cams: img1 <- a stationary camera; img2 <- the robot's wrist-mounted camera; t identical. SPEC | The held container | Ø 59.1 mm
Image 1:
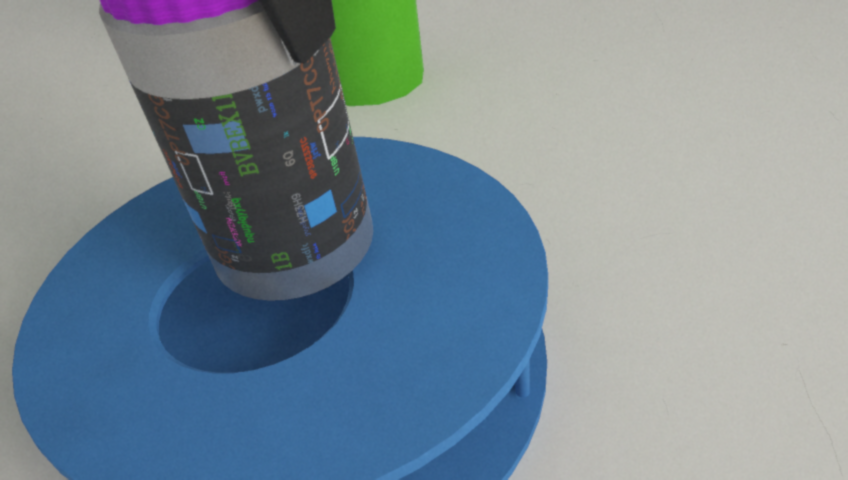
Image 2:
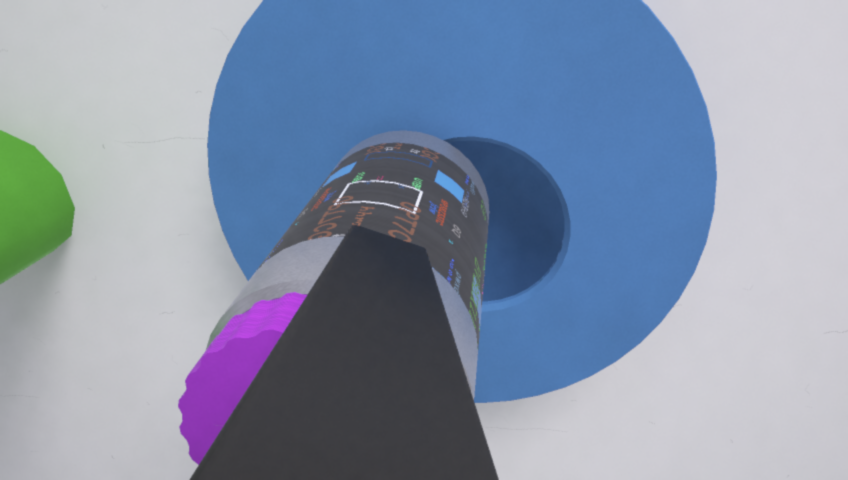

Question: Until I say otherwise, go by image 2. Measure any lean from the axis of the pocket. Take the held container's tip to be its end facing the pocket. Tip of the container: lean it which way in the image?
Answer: Right
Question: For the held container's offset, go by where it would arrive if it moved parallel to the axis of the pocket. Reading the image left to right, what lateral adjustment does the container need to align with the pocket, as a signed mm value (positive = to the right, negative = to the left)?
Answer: +25 mm
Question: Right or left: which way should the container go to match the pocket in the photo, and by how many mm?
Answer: Right, 25 mm
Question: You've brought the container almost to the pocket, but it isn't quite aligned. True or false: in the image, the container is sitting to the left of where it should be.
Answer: True
